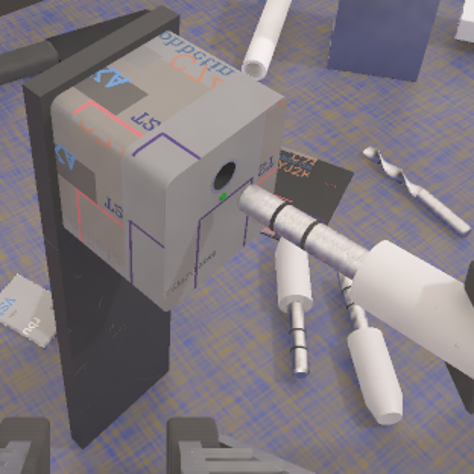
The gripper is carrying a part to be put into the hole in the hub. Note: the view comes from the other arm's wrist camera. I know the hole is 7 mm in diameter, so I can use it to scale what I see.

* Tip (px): (244, 195)
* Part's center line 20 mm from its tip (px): (325, 244)
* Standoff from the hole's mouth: 5.6 mm
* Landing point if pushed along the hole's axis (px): (223, 181)
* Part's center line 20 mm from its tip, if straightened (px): (324, 249)

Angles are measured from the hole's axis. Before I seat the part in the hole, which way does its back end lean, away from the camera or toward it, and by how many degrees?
Toward the camera, by 4 degrees.

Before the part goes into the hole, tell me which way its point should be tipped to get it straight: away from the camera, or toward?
Toward

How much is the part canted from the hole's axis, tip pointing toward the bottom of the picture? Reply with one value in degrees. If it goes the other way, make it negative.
3

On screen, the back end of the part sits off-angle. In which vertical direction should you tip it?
Down

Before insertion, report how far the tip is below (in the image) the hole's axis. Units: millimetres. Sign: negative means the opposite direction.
1.1

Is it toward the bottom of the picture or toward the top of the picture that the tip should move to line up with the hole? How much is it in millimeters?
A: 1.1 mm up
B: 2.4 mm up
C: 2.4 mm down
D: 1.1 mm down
A
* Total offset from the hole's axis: 1.8 mm
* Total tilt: 5°
